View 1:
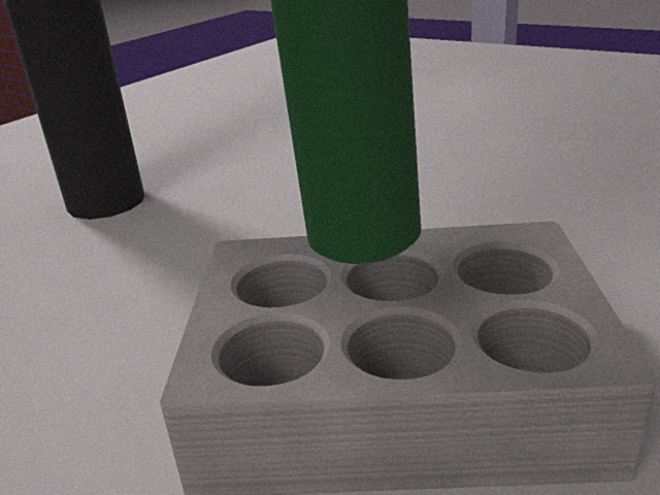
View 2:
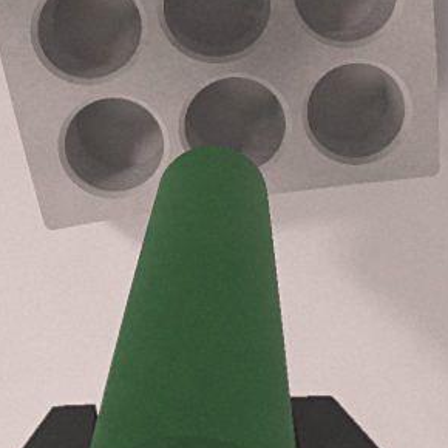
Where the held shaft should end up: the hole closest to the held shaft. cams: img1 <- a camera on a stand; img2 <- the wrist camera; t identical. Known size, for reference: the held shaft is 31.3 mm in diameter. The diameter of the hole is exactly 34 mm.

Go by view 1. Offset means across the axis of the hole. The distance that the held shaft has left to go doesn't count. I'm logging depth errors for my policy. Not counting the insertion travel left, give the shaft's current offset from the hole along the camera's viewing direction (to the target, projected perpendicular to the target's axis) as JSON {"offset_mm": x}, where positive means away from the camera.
{"offset_mm": -8.2}

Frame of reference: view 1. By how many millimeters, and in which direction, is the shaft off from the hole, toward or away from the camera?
8.2 mm toward the camera

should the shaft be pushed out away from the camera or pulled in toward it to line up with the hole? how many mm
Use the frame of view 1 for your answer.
pushed out away from the camera, 8.2 mm

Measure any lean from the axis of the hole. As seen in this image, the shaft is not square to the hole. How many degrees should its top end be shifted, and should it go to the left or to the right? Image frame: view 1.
3 degrees, to the right

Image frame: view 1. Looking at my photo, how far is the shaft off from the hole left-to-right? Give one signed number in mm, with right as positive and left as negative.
-9.3 mm
